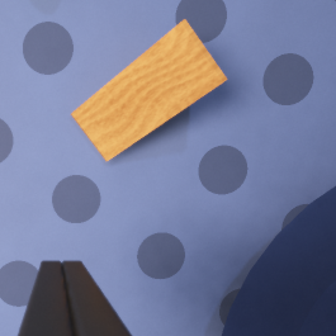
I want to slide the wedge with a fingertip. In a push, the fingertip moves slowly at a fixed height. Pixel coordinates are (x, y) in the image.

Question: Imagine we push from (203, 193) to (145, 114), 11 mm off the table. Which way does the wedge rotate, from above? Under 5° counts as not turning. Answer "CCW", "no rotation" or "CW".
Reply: CW
